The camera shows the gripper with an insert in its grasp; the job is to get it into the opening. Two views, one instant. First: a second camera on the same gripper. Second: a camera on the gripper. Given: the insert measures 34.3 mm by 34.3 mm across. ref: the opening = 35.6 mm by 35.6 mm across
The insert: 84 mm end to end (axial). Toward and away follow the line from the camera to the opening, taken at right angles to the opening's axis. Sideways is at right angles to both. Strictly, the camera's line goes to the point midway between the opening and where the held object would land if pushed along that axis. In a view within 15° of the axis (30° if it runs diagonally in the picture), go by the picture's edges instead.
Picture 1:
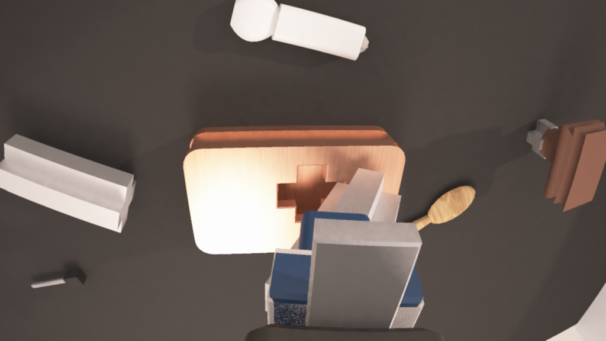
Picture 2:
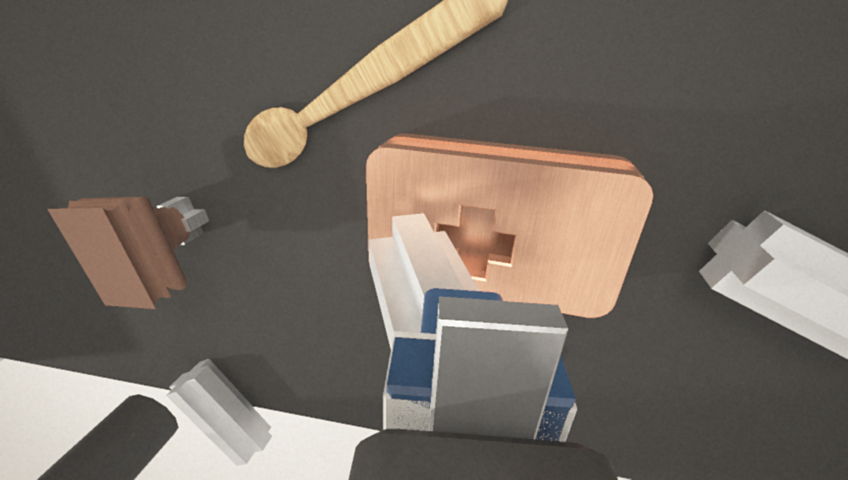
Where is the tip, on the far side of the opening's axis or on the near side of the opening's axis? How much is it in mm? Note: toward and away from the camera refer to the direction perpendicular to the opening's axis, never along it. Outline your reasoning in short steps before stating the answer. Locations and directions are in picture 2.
Picture 2: tip at (407, 248), opening at (473, 244)
Picture 1: tip at (367, 200), opening at (311, 195)
Let g be the gap along the axis, d the offset away from picture 2's camera, and s the offset to the right in picture 2
s ≈ -26.8 mm
In picture 2 it looks 9.2 mm out along the axis: 0.49 g + 0.86 d + 0.14 s = 9.2
In picture 1 it looks 10.9 mm out along the axis: 0.57 g - 0.69 d - 0.45 s = 10.9
Solving: g = 9.6 mm, d = 9.6 mm
=> far side, 9.6 mm
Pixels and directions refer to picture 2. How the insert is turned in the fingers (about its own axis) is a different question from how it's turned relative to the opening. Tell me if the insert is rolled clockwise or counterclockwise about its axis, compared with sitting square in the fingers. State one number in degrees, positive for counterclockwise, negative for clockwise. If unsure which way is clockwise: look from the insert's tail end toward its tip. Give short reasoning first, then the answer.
Across its tip, its midline runs from (369, 252) to (443, 243)
Square in the fingers, that would run from (369, 251) to (443, 244)
So it's rolled about 1° counterclockwise
=> 1
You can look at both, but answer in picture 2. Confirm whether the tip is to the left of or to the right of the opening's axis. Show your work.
Tip at (407, 248), opening at (473, 244)
Gap along the axis ≈ 9.6 mm
Pushed straight in, it lands at (413, 238)
Its miss has a component of 57.9 px left
Scale that way ≈ 2.16 px/mm
Offset = 57.9 / 2.16 = 26.8 mm
=> left
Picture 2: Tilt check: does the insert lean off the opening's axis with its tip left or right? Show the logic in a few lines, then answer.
Tip at (407, 248)
20 mm back along its center line: (418, 275)
If it were straight, that would be at (393, 271)
The difference has a component of 24.4 px right
At about 2.46 px/mm, that's 24.4 / 2.46 = 9.9 mm
Its tail end leans asin(9.9 / 20) = 30° that way, so its tip points left
=> left
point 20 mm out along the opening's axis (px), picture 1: (317, 217)
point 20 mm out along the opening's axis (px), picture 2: (467, 267)
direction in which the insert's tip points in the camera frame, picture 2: [-0.26, -0.55, 0.79]
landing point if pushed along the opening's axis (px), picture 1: (362, 190)
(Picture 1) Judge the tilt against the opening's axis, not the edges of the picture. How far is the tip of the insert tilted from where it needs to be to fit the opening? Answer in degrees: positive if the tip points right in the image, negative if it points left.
+24°
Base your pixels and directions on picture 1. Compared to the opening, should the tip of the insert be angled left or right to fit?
Left.
